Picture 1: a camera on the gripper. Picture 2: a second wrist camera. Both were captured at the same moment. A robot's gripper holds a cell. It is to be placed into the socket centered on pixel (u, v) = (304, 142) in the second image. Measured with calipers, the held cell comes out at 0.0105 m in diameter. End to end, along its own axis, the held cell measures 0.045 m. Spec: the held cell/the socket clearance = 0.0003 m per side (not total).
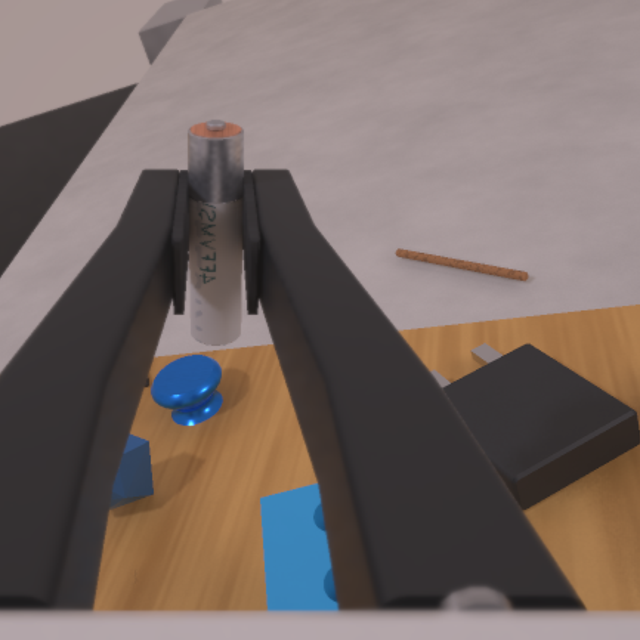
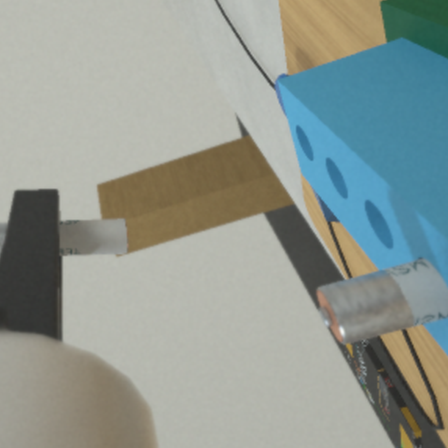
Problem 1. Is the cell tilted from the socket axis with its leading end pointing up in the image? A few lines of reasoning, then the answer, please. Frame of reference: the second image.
Leading end at (126, 236)
10 mm back along its center line: (93, 237)
If it were straight, that would be at (95, 245)
The difference has a component of 8.8 px up in the image
At about 3.36 px/mm, that's 8.8 / 3.36 = 2.6 mm
Its rear end leans asin(2.6 / 10) = 15° that way, so its leading end points down in the image
Final answer: No

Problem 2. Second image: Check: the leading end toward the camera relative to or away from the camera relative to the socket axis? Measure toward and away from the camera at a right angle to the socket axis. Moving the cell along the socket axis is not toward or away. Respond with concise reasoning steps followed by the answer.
The second image: leading end at (126, 236), socket at (304, 142)
The first image: leading end at (215, 333), socket at (336, 513)
Let g be the gap along the axis, d the offset away from the second image's camera, and s the offset downward in the second image
s ≈ 10.4 mm
In the second image it looks 57.7 mm out along the axis: 0.97 g + 0.23 d - 0.01 s = 57.7
In the first image it looks -10.7 mm across the axis (right is positive): -0.48 d - 0.88 s = -10.7
Solving: g = 58.8 mm, d = 3.2 mm
Final answer: Away

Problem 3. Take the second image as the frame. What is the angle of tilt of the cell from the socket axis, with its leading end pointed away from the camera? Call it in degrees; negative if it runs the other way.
+11

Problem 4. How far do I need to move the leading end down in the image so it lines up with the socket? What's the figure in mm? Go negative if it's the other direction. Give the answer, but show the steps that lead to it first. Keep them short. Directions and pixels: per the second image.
Leading end at (126, 236), socket at (304, 142)
Gap along the axis ≈ 58.6 mm
Pushed straight in, it lands at (316, 177)
Its miss has a component of 37.0 px down in the image
Scale that way ≈ 3.57 px/mm
Offset = 37.0 / 3.57 = 10.4 mm
Final answer: -10.4
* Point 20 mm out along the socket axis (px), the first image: (313, 450)
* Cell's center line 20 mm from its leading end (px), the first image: (215, 246)
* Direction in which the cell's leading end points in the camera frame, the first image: [0.00, 0.92, 0.40]
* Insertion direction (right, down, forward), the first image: [0.32, 0.87, 0.37]
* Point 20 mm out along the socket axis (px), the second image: (237, 164)
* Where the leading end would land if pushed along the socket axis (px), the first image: (295, 534)

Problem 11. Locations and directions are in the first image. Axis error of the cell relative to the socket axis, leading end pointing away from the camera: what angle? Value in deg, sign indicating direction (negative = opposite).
+3

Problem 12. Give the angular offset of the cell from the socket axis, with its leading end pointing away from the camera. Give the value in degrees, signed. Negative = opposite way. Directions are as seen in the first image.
+3
